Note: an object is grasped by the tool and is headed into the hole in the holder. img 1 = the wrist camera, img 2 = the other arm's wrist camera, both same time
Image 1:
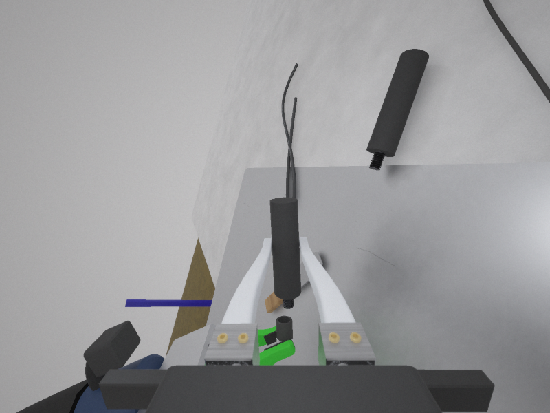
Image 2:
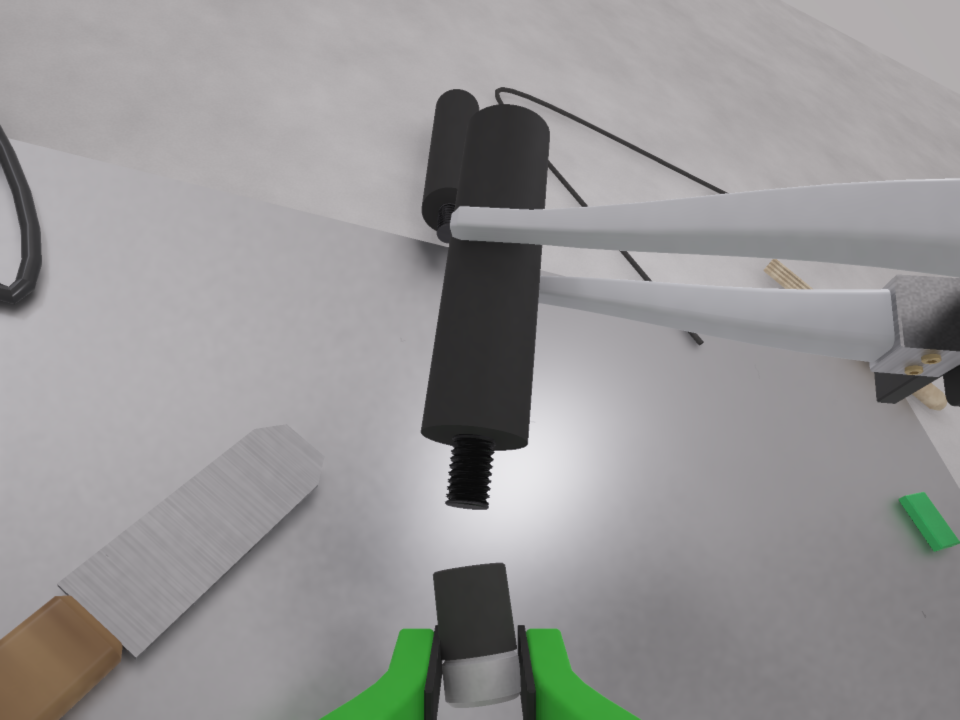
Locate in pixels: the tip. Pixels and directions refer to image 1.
(288, 305)
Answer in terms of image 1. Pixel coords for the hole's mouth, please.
(284, 319)
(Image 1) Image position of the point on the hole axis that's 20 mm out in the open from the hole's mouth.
(283, 297)
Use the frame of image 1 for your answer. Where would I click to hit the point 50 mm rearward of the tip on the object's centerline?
(286, 254)
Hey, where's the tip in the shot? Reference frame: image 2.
(466, 506)
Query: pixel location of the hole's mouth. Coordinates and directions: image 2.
(468, 567)
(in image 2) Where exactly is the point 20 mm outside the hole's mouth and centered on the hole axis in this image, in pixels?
(457, 469)
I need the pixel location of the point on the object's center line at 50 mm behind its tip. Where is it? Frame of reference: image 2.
(490, 296)
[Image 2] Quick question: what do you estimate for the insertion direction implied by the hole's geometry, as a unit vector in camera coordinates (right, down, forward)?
[0.13, 0.92, -0.36]
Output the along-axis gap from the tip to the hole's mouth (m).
0.0126 m
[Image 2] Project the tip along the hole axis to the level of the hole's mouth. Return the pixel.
(474, 568)
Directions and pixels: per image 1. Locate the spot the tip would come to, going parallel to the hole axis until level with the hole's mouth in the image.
(288, 319)
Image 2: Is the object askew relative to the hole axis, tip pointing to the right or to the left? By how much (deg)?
left, 13.6°
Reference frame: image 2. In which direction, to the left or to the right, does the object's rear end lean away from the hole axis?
right
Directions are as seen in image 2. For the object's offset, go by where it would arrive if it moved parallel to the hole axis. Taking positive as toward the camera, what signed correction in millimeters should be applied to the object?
+4.2 mm
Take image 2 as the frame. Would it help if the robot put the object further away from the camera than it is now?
No
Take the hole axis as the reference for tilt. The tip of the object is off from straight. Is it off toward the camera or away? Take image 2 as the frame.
away
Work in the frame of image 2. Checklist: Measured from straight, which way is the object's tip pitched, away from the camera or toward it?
The tip is pitched 1.9° away from the camera.
